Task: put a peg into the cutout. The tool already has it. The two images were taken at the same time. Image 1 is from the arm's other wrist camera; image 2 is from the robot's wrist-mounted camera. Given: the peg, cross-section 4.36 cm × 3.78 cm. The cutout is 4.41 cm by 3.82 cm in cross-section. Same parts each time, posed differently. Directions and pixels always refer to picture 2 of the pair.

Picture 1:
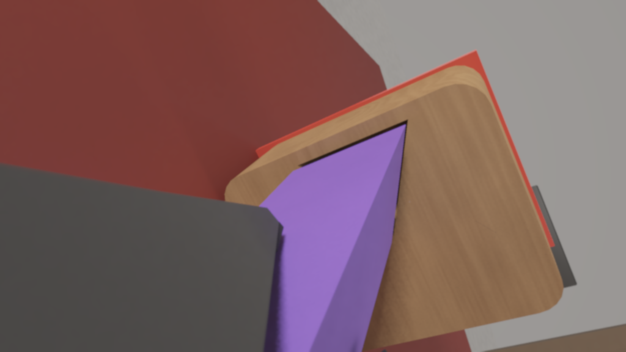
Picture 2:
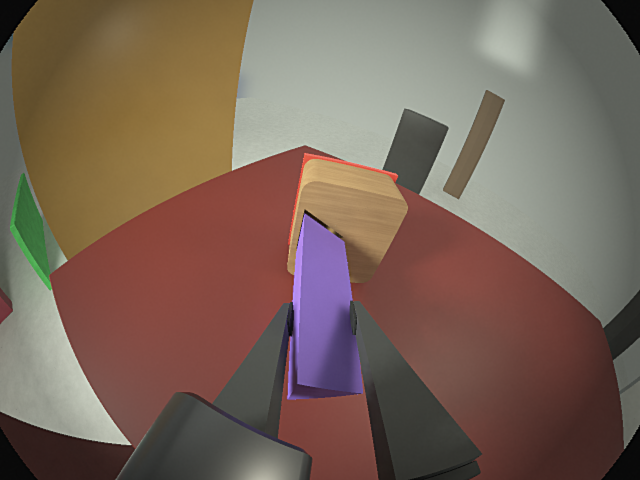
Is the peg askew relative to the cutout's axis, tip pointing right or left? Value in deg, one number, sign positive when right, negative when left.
0

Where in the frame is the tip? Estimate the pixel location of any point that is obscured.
[315, 237]

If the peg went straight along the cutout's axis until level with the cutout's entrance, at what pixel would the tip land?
[315, 232]

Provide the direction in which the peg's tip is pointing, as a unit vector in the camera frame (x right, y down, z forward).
[-0.02, -0.65, 0.76]

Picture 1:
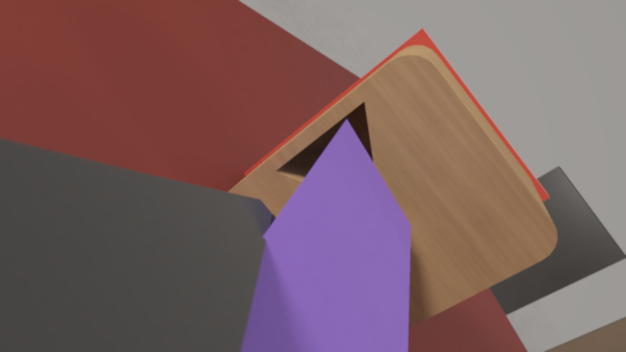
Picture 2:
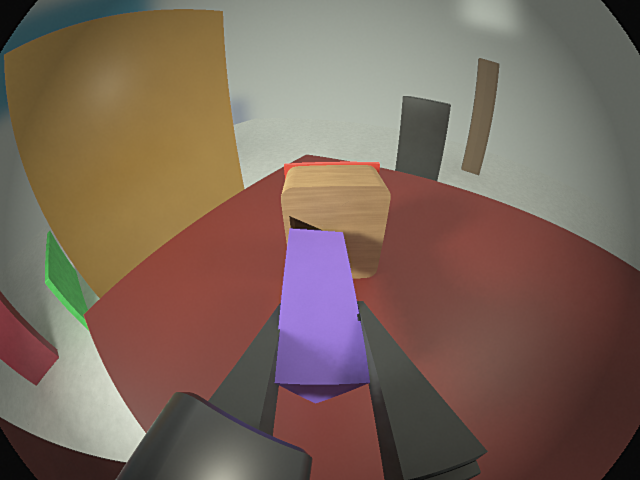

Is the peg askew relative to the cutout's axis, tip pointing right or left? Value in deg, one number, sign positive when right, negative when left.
-1

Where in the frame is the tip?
[314, 242]

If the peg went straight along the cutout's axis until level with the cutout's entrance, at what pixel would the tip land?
[314, 235]

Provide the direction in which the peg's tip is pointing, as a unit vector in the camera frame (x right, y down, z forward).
[-0.04, -0.59, 0.81]

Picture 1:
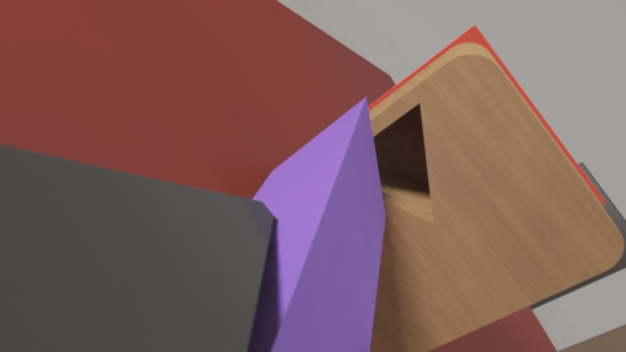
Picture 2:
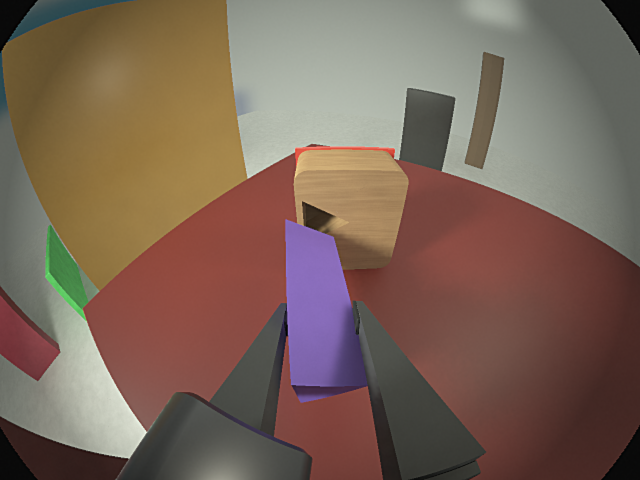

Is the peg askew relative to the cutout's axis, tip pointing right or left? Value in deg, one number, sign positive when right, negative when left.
-6

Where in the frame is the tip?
[303, 239]

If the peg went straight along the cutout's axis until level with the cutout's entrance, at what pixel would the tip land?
[304, 233]

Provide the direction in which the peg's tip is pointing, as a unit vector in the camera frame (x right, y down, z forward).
[-0.12, -0.63, 0.77]

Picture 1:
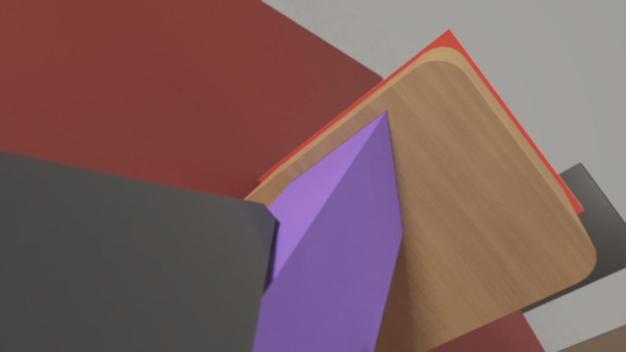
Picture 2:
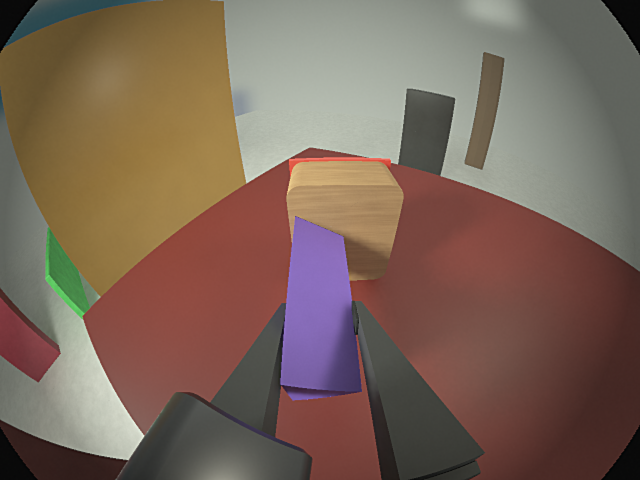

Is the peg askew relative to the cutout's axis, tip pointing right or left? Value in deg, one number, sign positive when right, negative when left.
0

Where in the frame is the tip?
[312, 237]

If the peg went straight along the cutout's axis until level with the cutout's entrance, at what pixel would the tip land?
[312, 237]

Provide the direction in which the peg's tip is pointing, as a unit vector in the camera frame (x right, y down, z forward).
[-0.02, -0.66, 0.76]

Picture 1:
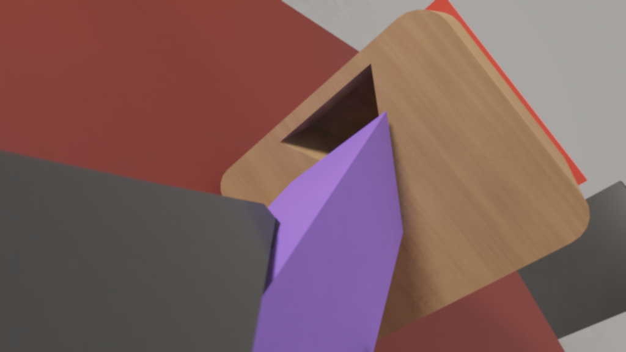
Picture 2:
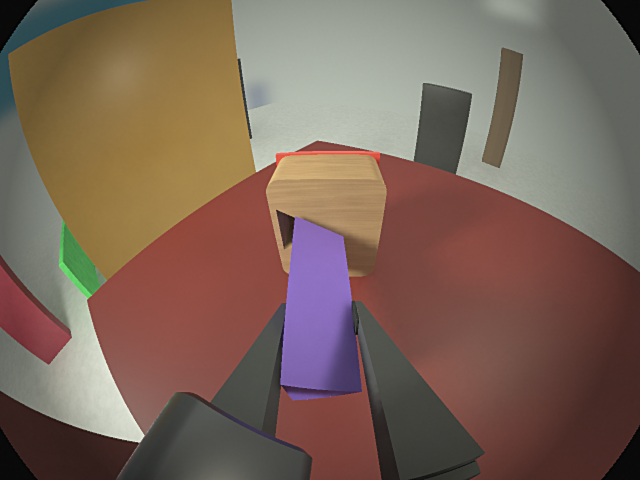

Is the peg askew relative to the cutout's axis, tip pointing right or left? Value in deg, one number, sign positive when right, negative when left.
-4

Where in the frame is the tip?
[312, 237]

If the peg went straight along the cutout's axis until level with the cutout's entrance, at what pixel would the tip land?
[312, 235]

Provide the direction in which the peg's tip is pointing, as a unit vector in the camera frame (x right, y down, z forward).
[-0.02, -0.66, 0.76]
